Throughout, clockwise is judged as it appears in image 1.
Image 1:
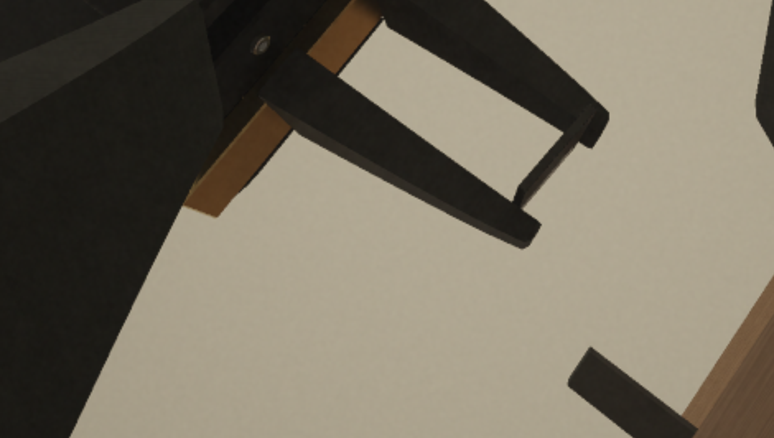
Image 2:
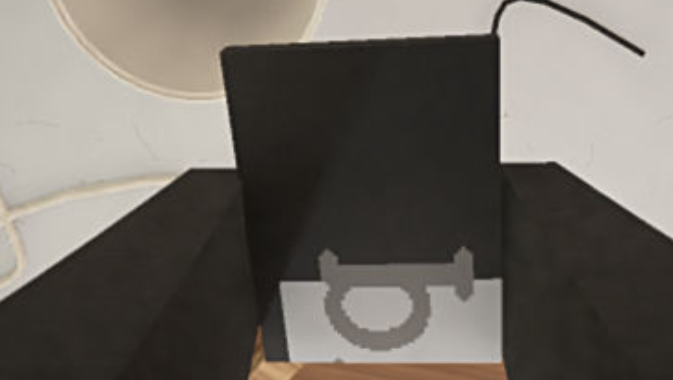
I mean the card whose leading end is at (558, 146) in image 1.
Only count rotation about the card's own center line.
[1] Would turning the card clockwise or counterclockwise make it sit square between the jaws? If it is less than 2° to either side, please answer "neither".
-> Counterclockwise
